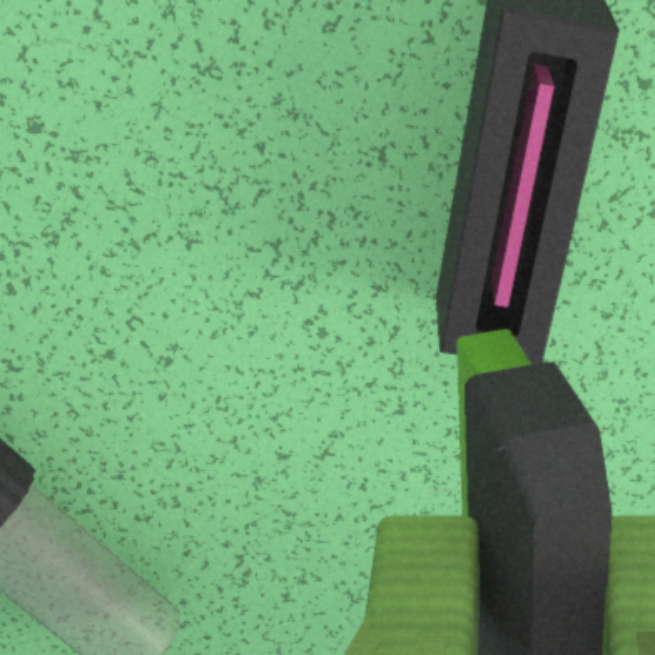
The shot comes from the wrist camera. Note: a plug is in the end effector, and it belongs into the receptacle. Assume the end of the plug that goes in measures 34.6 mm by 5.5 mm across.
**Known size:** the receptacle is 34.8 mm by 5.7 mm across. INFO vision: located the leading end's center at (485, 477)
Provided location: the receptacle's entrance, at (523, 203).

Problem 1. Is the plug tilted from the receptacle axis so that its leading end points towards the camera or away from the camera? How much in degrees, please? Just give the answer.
5.3 degrees towards
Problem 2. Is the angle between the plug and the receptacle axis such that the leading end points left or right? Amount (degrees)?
13.3 degrees left
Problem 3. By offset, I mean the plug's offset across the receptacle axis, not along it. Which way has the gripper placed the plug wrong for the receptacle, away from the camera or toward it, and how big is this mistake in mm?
Away from the camera, 13.4 mm.
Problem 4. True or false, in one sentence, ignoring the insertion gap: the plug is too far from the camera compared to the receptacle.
True, it is too far from the camera.
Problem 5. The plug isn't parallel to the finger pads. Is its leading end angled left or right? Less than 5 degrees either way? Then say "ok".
Left
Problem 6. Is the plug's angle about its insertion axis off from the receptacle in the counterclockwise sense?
Yes.
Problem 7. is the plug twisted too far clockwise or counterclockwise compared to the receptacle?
counterclockwise
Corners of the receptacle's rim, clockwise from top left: (529, 50), (578, 60), (518, 337), (474, 331)
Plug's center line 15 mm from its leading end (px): (532, 565)
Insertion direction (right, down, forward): [-0.08, -0.62, 0.78]
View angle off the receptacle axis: 22.1 degrees
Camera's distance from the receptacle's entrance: 16.8 cm
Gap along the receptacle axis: 37.4 mm
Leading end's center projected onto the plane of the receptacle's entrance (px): (467, 316)
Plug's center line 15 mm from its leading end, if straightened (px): (495, 562)
